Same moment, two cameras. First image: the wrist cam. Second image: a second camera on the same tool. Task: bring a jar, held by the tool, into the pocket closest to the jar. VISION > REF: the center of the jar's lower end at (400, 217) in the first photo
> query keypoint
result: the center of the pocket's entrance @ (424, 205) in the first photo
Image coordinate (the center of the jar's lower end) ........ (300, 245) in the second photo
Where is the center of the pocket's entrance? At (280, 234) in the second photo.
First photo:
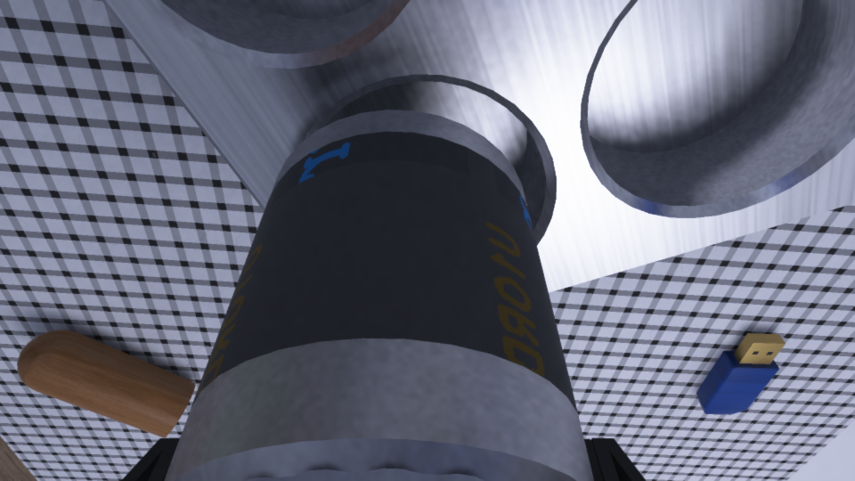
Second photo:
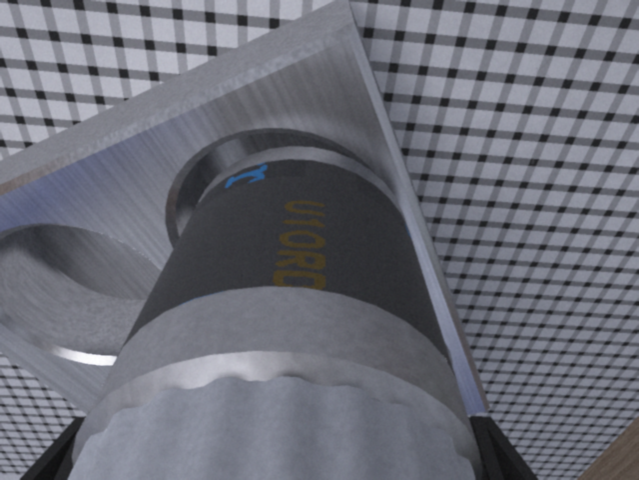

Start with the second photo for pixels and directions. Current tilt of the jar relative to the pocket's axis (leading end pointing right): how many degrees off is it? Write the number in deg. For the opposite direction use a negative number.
1
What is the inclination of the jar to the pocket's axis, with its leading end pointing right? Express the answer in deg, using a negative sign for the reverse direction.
1
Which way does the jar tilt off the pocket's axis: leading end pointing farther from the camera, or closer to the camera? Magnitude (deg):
Farther, 6°
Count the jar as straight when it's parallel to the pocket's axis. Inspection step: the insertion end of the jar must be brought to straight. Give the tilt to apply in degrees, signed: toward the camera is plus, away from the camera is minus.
6°
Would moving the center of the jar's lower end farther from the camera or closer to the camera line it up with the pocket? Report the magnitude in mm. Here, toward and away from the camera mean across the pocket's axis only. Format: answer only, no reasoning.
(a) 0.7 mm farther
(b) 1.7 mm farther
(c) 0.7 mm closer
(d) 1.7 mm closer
a
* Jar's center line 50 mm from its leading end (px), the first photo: (388, 452)
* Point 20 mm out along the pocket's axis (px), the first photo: (424, 264)
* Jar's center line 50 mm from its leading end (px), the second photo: (284, 426)
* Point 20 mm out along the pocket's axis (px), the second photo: (274, 289)
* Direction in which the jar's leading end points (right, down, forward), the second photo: [0.01, -0.53, 0.85]
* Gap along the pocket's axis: 4.4 mm
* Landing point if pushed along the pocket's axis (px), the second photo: (300, 234)
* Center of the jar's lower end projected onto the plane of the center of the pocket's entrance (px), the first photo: (401, 205)
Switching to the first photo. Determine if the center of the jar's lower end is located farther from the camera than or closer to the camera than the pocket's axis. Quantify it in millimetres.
Farther, 0.4 mm
